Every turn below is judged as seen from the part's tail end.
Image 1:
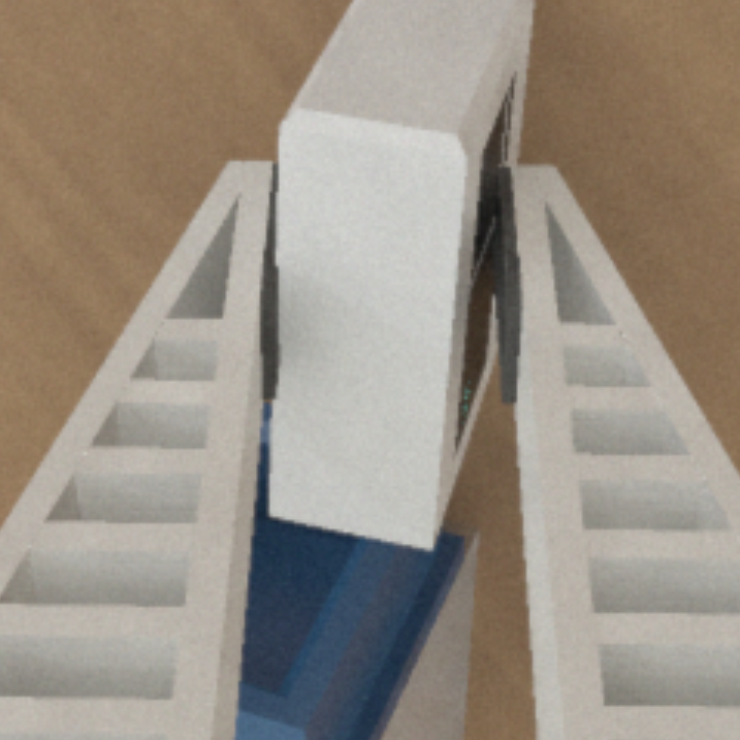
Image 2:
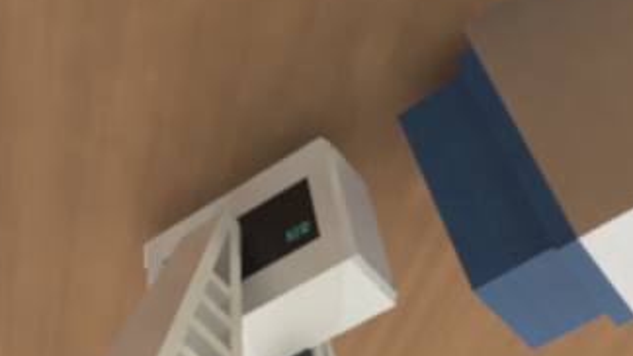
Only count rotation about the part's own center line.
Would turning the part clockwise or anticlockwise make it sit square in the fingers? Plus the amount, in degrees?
Anticlockwise, 13°
